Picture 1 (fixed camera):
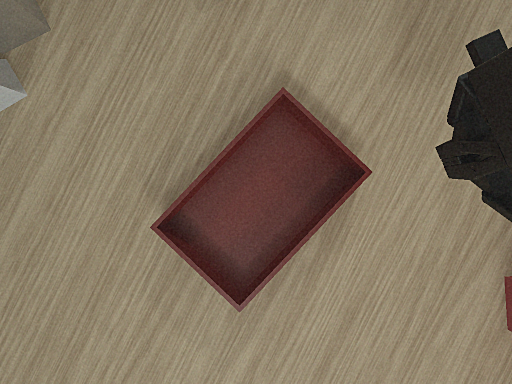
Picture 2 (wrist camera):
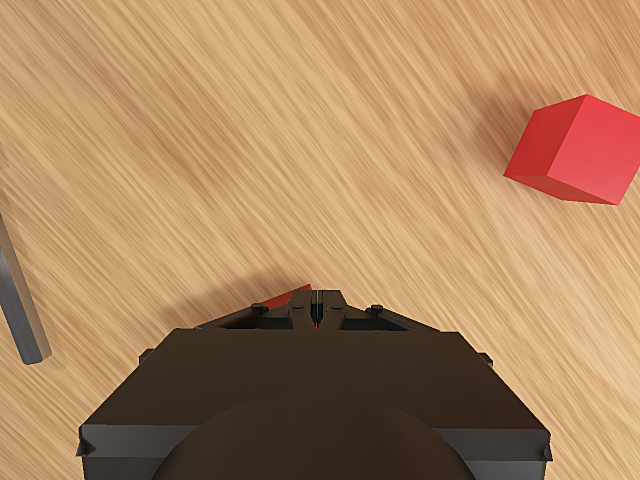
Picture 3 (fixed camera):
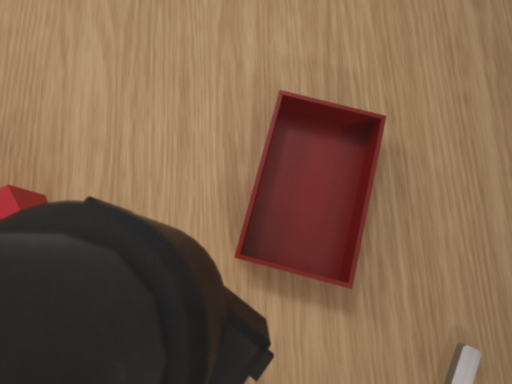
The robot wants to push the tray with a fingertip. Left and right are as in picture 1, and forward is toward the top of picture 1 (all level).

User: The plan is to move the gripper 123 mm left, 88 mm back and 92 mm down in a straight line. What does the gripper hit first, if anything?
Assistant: The tray
